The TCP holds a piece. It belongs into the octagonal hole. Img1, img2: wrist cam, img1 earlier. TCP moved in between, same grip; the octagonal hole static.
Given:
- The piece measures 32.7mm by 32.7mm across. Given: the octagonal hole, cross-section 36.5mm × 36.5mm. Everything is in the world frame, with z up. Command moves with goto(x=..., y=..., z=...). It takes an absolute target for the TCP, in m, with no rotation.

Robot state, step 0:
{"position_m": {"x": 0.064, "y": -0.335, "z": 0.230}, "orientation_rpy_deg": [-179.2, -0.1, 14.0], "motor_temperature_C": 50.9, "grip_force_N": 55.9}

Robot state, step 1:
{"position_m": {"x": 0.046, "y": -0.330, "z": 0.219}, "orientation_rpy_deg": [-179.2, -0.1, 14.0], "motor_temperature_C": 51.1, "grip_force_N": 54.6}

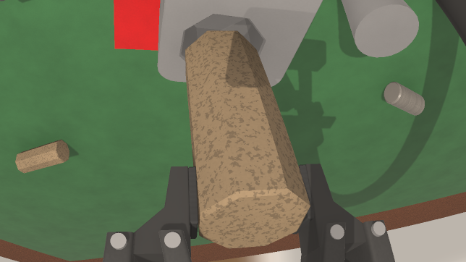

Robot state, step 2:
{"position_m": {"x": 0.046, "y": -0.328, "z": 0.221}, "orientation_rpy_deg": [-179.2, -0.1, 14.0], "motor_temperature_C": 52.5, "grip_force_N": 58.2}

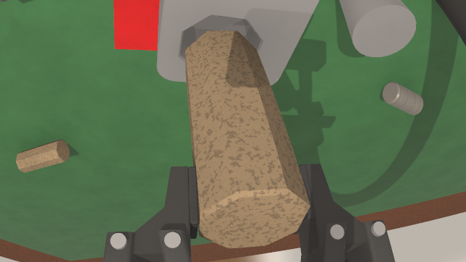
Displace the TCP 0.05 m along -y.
goto(x=0.046, y=-0.378, z=0.221)
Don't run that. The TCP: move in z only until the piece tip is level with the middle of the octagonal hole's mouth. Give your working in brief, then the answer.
Now at {"x": 0.046, "y": -0.328, "z": 0.221}
Move by {"x": 0.000, "y": 0.000, "z": -0.005}
x: 0.046 + 0.000 = 0.046
y: -0.328 + 0.000 = -0.328
z: 0.221 - 0.005 = 0.216
=> goto(x=0.046, y=-0.328, z=0.216)
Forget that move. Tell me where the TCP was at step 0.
{"x": 0.064, "y": -0.335, "z": 0.230}
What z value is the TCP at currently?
0.221
